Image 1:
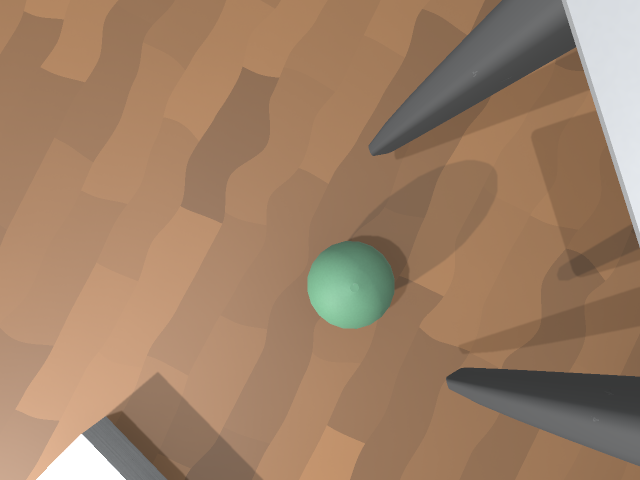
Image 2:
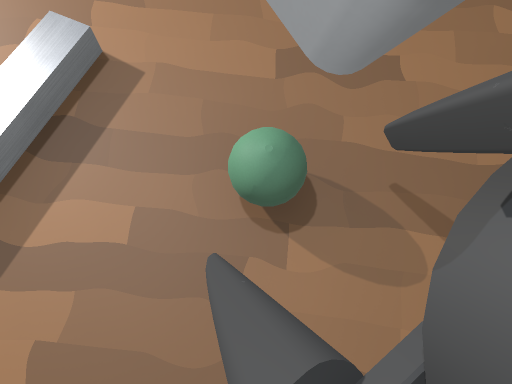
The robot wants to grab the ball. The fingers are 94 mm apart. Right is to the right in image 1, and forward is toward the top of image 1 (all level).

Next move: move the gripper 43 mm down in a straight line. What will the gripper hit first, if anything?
The table
